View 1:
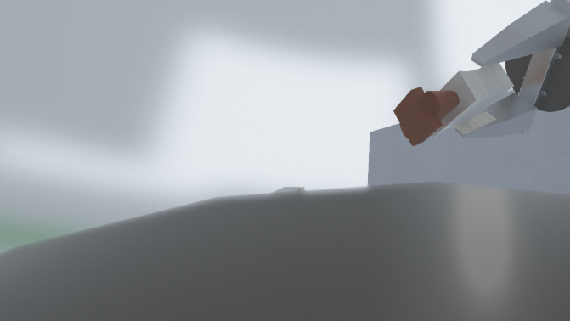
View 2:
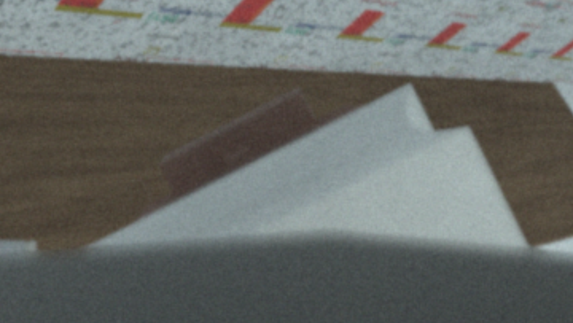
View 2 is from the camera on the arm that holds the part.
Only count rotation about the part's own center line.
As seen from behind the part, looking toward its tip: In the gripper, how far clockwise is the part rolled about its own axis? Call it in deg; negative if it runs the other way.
-28.1

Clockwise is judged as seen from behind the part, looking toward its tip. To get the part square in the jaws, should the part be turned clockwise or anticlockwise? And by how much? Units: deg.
28.1° clockwise
